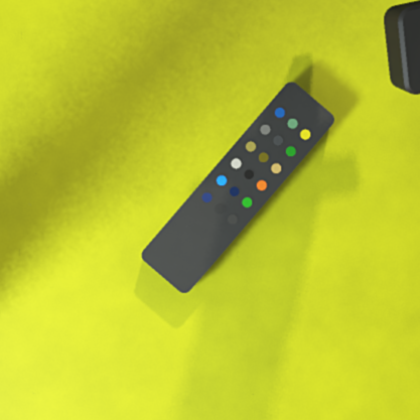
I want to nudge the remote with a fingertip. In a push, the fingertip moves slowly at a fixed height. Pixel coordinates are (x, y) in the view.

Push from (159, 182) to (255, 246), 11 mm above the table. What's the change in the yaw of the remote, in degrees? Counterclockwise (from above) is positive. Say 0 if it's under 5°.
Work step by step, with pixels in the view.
In the view, it goes mostly right.
The center of mass is at (237, 187).
The push's line passes below the center of mass.
Pushing right, below the center of mass, turns it counterclockwise.
Answer: 40
